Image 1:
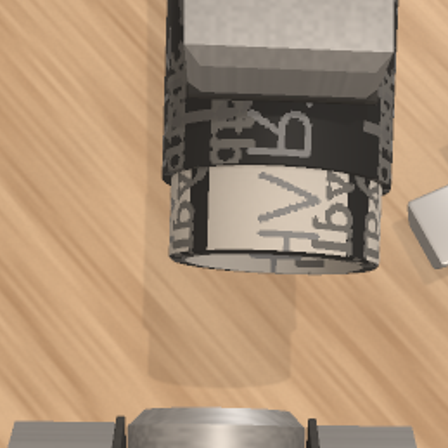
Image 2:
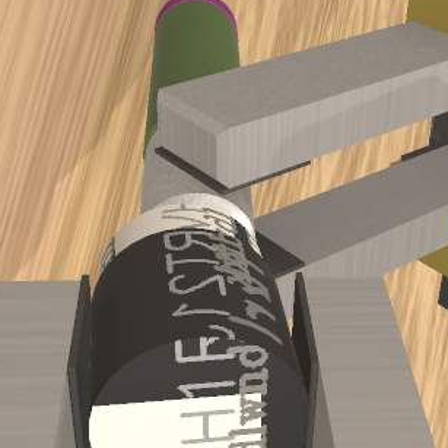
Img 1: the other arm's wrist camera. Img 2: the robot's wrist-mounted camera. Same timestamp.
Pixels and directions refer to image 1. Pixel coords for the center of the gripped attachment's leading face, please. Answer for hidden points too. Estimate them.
[274, 264]

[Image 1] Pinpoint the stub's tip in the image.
[217, 411]

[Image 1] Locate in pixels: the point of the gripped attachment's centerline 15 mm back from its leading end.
[278, 144]

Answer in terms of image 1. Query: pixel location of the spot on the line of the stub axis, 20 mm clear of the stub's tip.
[219, 250]

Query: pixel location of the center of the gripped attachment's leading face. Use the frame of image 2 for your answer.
[182, 276]

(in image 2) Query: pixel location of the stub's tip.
[196, 251]

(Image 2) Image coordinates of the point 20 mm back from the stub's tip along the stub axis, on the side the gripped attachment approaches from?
[197, 315]

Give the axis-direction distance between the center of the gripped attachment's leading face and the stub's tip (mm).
18.8

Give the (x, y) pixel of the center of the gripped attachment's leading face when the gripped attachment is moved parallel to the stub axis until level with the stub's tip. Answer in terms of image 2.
[183, 218]

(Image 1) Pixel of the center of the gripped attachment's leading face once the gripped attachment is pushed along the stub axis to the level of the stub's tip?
[272, 413]

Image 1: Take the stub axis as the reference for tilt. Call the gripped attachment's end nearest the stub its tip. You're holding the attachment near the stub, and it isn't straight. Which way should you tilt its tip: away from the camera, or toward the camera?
toward

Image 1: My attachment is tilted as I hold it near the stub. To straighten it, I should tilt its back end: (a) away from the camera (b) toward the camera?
a

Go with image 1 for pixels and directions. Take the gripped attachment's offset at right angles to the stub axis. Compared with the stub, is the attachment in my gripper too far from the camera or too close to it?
It's too far from the camera.

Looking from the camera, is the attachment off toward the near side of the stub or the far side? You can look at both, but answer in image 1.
Far side

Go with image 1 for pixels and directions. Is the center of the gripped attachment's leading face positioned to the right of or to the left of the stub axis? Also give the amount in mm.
6.9 mm right

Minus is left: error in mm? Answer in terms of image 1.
6.9 mm

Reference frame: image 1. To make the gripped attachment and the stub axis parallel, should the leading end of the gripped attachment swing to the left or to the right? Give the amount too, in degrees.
1 degree right
